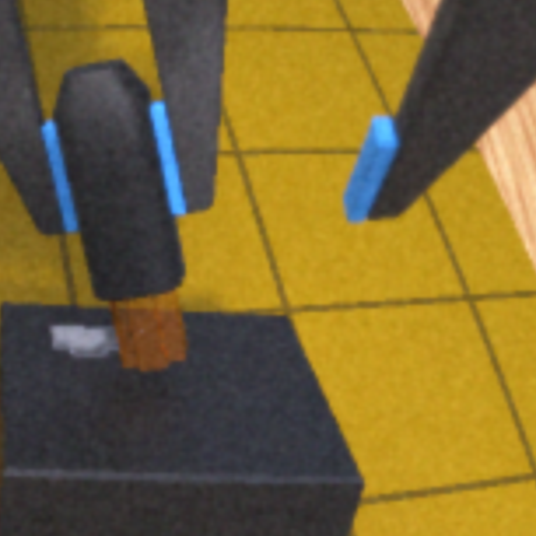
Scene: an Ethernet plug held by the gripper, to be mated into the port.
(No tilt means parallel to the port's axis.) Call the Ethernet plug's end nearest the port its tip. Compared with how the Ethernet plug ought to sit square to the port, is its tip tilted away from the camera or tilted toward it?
Toward it

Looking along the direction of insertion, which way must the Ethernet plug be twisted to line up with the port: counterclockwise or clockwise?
counterclockwise

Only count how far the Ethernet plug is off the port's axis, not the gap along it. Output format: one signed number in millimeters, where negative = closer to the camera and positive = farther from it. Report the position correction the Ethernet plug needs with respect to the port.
9.0

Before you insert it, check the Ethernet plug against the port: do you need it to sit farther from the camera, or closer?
Farther

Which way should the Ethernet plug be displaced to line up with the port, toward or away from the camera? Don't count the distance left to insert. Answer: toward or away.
away

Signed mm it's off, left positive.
-13.5 mm

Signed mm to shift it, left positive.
13.5 mm

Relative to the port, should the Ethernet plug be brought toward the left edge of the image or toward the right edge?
It should be brought toward the left edge.

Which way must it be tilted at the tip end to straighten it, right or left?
left

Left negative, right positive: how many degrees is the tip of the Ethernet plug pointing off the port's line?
18°

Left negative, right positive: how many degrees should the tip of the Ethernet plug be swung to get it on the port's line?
-18°
